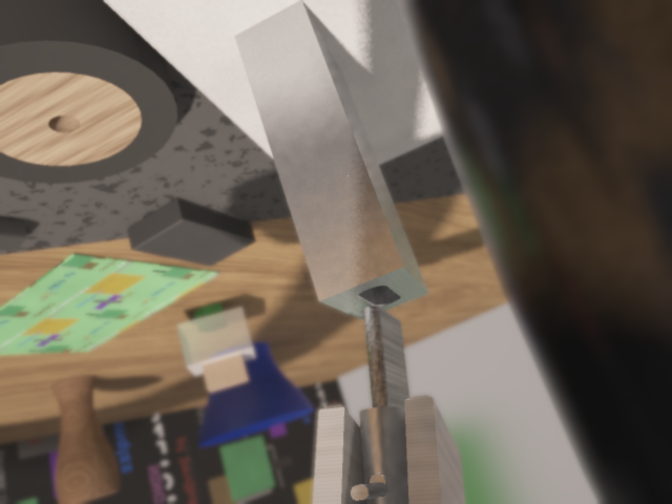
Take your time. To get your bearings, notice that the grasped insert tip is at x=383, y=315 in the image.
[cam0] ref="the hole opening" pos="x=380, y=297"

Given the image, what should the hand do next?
Swing the grasped insert's back end 13 degrees to the right and 5 degrees away from the viewer, pivoting on its tip. Turn it 5 degrees clockwise, as seen from its back end. Shift the grasped insert 0.7 mm to the right and 2.9 mm toward the viewer. Then guide it straight in.

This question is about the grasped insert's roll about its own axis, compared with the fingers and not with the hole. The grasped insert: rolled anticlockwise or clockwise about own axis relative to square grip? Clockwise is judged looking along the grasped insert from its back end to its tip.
Anticlockwise

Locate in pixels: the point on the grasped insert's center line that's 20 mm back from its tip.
x=394, y=427

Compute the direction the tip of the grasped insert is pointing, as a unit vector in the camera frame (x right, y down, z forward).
[-0.07, -0.92, 0.38]

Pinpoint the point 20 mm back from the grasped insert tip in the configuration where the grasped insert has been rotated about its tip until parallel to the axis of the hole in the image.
x=421, y=421

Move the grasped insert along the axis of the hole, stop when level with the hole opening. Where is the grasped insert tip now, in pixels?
x=378, y=301
